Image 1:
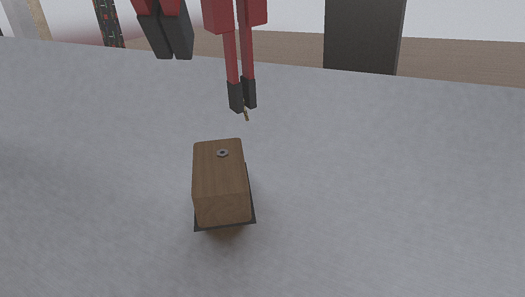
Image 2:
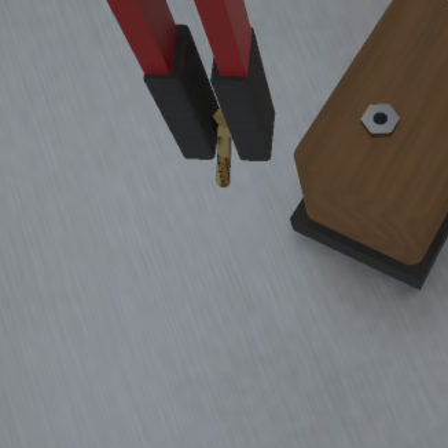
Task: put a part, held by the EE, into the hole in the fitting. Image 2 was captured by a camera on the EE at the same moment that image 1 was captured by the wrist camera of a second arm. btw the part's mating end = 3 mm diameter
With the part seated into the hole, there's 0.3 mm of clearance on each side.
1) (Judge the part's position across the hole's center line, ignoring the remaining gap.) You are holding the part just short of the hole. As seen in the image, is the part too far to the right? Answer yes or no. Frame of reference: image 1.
Yes
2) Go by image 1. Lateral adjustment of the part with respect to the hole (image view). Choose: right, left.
Left
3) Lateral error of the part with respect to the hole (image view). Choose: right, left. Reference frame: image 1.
Right
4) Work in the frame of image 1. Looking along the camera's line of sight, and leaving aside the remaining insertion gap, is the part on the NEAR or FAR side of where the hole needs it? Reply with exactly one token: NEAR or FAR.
FAR
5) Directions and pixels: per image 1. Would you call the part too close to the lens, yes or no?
No
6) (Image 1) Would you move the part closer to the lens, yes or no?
Yes
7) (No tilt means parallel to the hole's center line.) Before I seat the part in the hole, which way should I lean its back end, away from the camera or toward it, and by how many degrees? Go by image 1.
Away from the camera, by 12 degrees.
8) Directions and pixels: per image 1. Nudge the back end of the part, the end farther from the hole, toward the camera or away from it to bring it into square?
Away from it
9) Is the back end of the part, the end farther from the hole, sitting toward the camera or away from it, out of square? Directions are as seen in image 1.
Toward the camera
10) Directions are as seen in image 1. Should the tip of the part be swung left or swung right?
It should be swung left.
